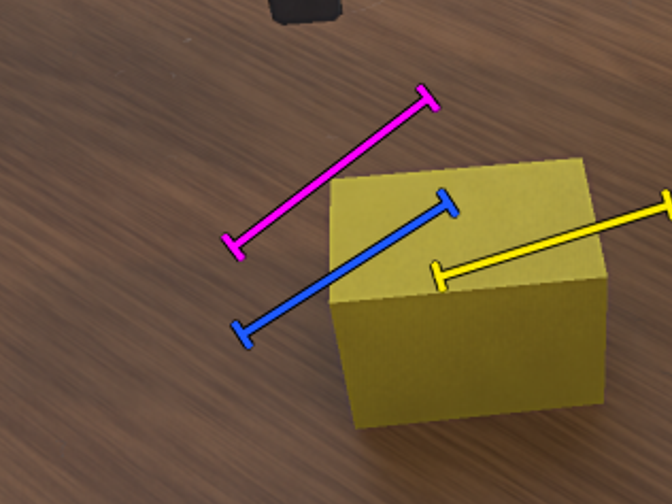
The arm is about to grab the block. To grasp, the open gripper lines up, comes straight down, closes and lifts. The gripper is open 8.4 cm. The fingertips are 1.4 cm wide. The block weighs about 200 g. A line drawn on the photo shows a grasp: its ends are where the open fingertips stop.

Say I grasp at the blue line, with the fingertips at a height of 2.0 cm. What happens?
It slips out as the fingers close.
